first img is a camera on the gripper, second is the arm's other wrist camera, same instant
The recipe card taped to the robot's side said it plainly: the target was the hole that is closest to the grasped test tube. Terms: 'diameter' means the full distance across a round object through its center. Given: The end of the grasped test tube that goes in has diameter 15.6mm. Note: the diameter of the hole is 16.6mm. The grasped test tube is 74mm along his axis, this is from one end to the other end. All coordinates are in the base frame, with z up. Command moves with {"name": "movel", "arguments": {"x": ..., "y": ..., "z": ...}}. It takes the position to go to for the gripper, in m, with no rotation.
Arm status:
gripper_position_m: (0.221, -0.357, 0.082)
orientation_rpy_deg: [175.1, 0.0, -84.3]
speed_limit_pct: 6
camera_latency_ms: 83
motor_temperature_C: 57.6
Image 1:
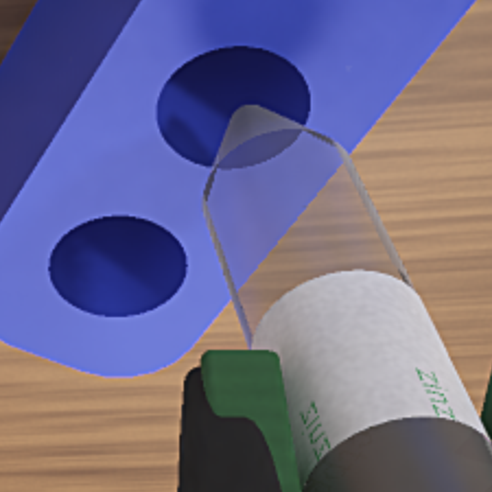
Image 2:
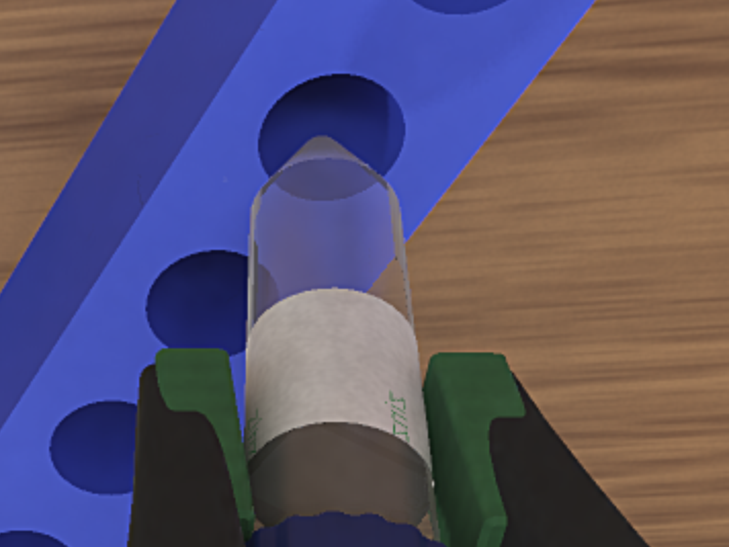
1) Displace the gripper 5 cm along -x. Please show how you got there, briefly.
Now at (0.221, -0.357, 0.082)
Move by (-0.050, 0.000, 0.000)
x: 0.221 - 0.050 = 0.171
y: -0.357 + 0.000 = -0.357
z: 0.082 + 0.000 = 0.082
Answer: {"name": "movel", "arguments": {"x": 0.171, "y": -0.357, "z": 0.082}}

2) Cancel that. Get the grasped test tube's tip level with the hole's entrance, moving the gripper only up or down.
{"name": "movel", "arguments": {"x": 0.221, "y": -0.357, "z": 0.080}}
